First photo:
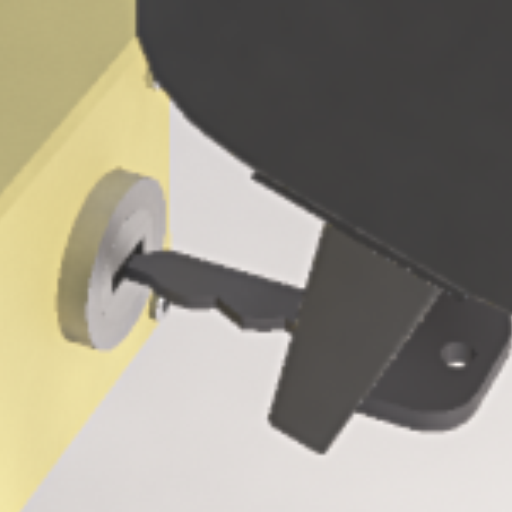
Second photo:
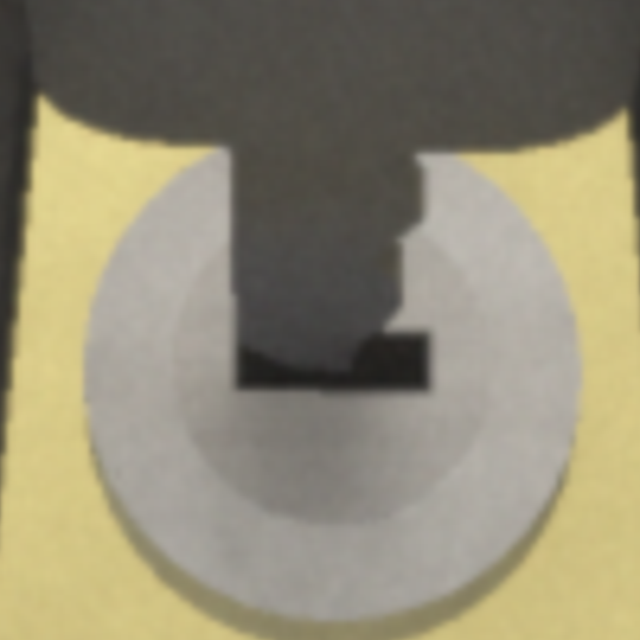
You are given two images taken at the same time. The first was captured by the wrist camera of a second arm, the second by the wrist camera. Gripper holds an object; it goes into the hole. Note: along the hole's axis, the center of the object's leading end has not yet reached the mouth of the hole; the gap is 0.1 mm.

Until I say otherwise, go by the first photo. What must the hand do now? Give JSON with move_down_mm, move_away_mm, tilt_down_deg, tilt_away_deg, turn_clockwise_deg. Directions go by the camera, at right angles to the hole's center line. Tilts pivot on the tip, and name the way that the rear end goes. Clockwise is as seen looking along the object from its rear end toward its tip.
{"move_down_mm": -0.2, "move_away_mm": -0.6, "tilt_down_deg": 0, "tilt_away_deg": 0, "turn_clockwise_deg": 0}
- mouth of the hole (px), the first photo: [127, 264]
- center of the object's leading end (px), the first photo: [130, 267]
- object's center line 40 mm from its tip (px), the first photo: [447, 361]
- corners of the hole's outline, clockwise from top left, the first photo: [143, 235], [143, 253], [111, 294], [111, 276]
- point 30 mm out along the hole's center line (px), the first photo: [363, 334]
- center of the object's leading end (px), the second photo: [324, 346]
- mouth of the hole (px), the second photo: [332, 360]
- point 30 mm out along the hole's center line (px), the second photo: [344, 55]
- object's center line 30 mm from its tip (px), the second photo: [334, 39]
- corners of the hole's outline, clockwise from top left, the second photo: [234, 326], [431, 330], [431, 394], [232, 390]
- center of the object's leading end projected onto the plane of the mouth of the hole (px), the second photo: [324, 347]
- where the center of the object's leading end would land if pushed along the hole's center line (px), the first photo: [129, 266]
